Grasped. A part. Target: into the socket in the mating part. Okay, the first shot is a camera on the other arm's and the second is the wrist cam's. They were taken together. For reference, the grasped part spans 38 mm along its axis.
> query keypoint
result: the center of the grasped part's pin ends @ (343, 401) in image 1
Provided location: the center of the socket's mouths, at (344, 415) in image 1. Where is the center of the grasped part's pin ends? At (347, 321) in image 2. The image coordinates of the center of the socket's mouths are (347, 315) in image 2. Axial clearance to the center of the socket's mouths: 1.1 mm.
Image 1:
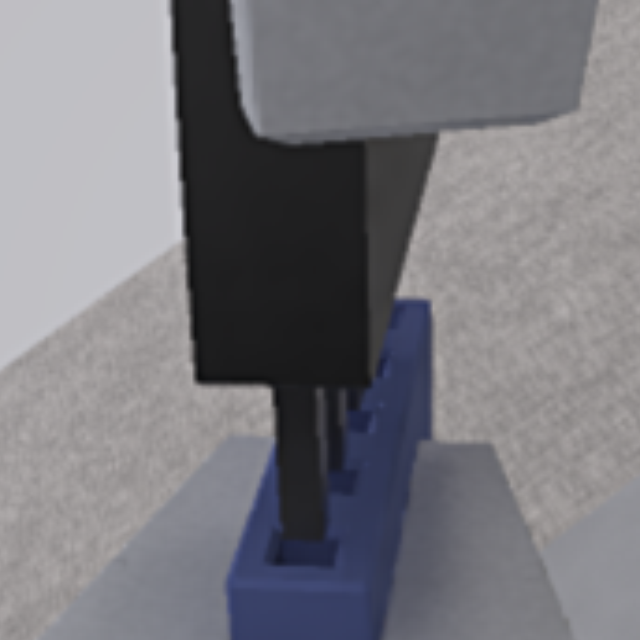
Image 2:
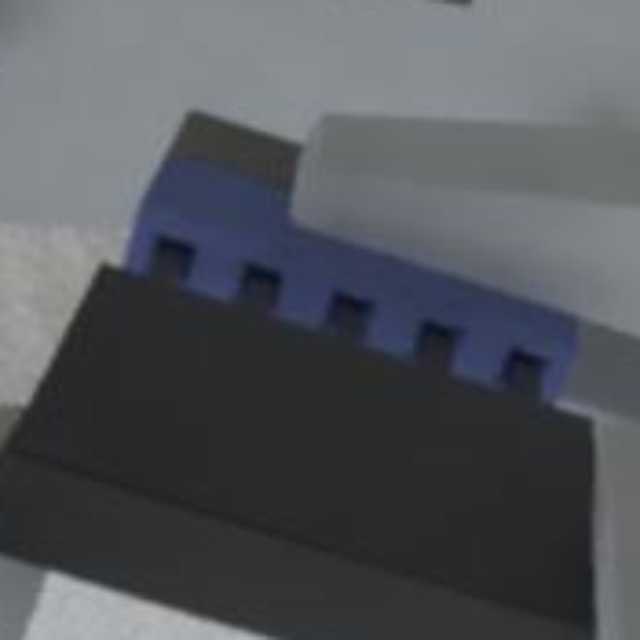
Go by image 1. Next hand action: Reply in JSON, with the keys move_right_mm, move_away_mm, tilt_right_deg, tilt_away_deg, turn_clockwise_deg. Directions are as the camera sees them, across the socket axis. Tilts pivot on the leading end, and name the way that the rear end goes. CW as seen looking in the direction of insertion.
{"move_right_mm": 0.0, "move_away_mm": 0.1, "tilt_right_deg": 0, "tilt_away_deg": 0, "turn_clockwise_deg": 0}
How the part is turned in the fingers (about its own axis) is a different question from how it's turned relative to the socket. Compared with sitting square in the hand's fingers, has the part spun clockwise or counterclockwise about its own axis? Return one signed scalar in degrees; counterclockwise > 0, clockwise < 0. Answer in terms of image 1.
-19
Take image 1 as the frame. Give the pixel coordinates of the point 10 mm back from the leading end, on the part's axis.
(338, 255)
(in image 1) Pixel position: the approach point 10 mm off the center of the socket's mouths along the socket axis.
(338, 271)
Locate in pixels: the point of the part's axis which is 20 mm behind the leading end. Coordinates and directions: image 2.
(320, 446)
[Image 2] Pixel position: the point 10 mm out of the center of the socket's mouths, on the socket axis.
(335, 373)
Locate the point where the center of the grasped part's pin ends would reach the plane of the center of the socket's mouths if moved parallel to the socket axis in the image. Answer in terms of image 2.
(348, 315)
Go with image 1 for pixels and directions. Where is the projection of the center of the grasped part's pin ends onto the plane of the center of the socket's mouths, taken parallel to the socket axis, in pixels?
(344, 416)
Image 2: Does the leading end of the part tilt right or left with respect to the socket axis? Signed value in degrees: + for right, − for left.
0
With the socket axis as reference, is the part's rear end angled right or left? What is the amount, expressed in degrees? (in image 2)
0 deg
